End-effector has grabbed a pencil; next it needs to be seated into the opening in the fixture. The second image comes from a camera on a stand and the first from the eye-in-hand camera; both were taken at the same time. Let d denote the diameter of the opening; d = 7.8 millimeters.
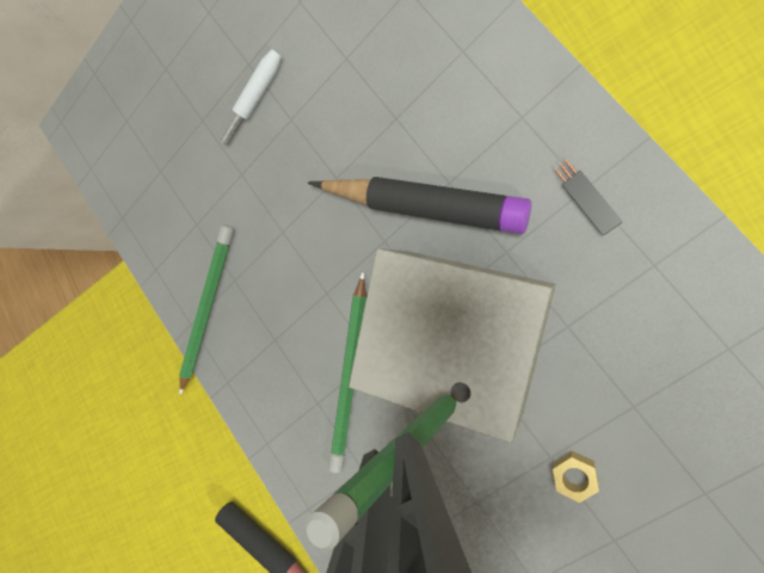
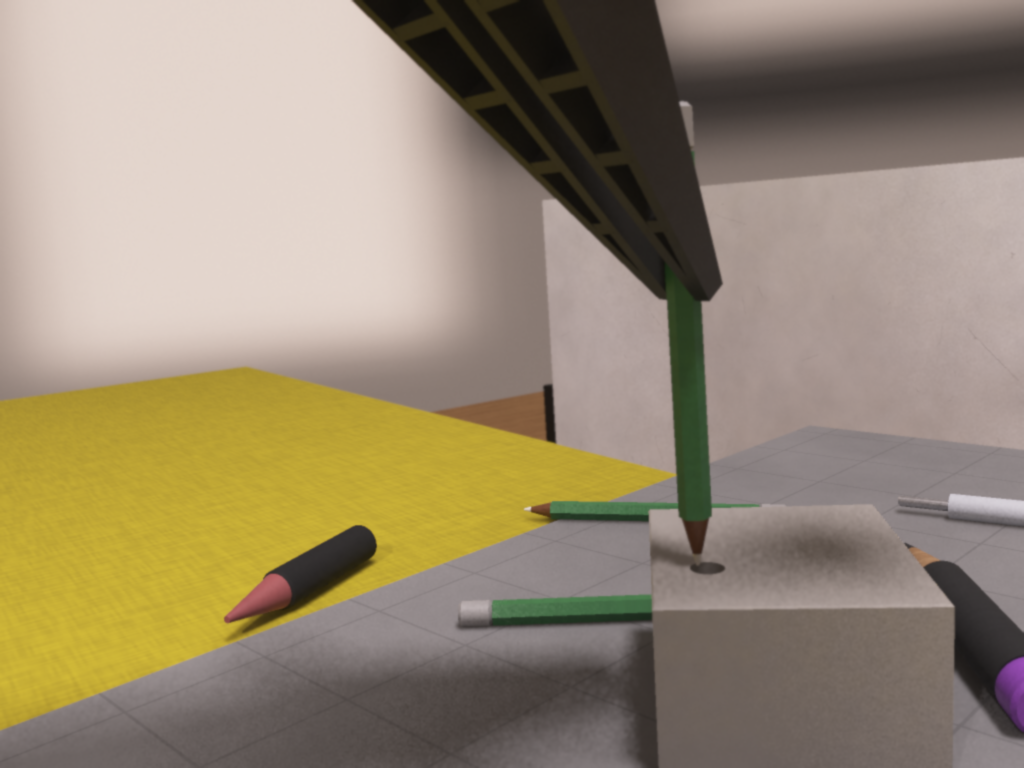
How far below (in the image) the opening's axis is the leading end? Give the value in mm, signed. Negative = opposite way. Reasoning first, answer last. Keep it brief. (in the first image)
Leading end at [455, 396], opening at [460, 392]
Gap along the axis ≈ 0.2 mm
Pushed straight in, it lands at [455, 396]
Its miss has a component of 4.2 px toward the bottom of the picture
Scale that way ≈ 2.62 px/mm
Offset = 4.2 / 2.62 = 1.6 mm
Answer: 1.6
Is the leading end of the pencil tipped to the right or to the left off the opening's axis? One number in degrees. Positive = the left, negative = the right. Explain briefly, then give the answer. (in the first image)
Leading end at [455, 396]
50 mm back along its center line: [410, 441]
If it were straight, that would be at [413, 440]
The difference has a component of 3.5 px to the left
At about 3.39 px/mm, that's 3.5 / 3.39 = 1.0 mm
Its rear end leans asin(1.0 / 50) = 1° that way, so its leading end points to the right
Answer: -1
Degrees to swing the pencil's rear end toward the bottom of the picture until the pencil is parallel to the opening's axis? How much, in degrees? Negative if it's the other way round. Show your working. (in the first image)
Leading end at [455, 396]
50 mm back along its center line: [410, 441]
If it were straight, that would be at [413, 440]
The difference has a component of 2.1 px toward the bottom of the picture
At about 3.46 px/mm, that's 2.1 / 3.46 = 0.6 mm
Its rear end leans asin(0.6 / 50) = 1° that way, so its leading end points toward the top of the picture
Answer: -1
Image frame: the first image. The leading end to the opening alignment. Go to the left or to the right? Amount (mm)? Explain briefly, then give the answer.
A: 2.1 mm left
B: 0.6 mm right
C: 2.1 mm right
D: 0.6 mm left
Leading end at [455, 396], opening at [460, 392]
Gap along the axis ≈ 0.2 mm
Pushed straight in, it lands at [455, 396]
Its miss has a component of 5.4 px to the left
Scale that way ≈ 2.63 px/mm
Offset = 5.4 / 2.63 = 2.1 mm
Answer: C
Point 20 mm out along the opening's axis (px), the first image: [447, 406]
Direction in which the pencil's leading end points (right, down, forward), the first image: [0.39, -0.06, 0.92]
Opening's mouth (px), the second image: [707, 568]
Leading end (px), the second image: [697, 564]
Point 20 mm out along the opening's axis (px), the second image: [704, 481]
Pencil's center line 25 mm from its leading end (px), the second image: [692, 456]
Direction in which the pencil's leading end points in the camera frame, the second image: [0.08, 0.99, 0.15]
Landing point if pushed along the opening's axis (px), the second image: [697, 565]
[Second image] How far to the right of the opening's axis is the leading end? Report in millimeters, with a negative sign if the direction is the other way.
-2.1
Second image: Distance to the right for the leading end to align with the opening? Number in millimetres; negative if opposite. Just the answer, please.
2.1
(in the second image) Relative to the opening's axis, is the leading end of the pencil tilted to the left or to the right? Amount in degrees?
1° right
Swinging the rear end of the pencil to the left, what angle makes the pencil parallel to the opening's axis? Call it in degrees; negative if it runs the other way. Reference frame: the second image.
-1
